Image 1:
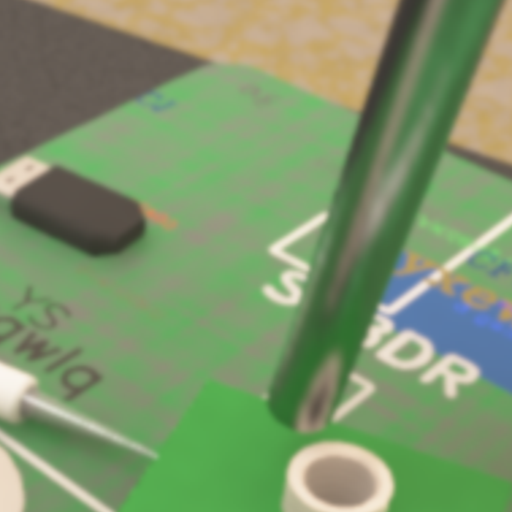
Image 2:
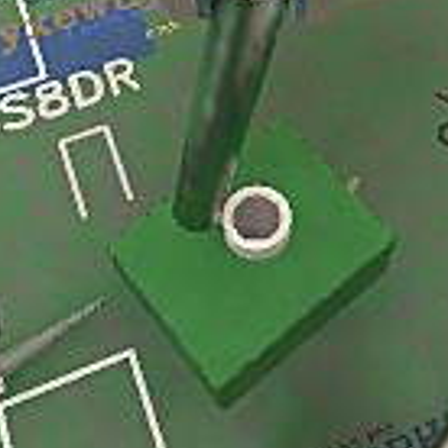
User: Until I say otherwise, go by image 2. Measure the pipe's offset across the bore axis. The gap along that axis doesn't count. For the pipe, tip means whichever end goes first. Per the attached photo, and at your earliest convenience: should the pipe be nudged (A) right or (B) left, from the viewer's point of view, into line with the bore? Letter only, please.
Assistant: A
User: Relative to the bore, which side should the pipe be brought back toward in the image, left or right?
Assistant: Right
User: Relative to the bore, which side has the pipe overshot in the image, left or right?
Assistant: Left
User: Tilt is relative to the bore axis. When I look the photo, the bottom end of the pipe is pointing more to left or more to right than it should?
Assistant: left
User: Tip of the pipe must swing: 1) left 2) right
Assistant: 2
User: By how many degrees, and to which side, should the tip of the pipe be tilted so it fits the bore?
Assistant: 10° to the right
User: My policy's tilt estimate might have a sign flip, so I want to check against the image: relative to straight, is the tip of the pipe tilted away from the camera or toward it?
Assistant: The tip is tilted away from the camera.
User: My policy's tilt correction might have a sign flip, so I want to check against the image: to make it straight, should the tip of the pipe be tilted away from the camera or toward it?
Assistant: The tip should be tilted toward the camera.
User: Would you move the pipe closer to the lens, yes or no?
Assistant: Yes
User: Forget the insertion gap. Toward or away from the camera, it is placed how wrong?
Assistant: Too far away from the camera
